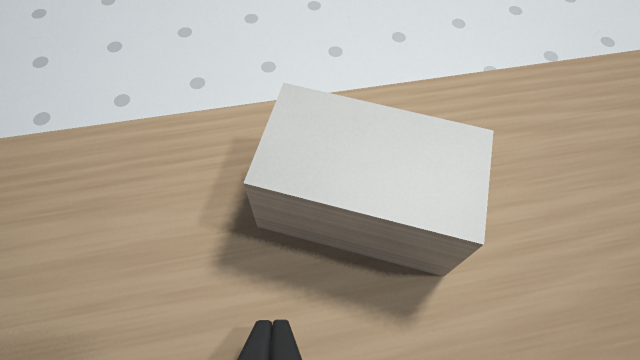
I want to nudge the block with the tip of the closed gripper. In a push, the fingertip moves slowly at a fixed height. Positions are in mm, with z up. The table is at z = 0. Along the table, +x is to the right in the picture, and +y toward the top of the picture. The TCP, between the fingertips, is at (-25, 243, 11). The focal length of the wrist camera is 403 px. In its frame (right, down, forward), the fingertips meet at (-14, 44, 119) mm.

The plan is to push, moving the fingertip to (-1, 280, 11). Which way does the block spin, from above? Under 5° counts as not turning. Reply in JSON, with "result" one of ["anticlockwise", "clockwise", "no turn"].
{"result": "no turn"}

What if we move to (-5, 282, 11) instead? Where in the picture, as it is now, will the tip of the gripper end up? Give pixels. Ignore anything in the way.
(336, 208)
